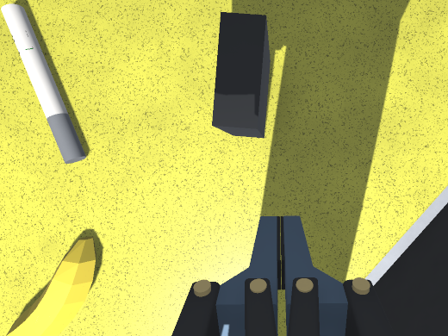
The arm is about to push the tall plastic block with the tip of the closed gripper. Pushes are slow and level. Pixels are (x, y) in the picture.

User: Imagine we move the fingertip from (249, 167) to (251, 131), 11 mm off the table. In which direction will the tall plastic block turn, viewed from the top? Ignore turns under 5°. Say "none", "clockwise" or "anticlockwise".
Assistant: none
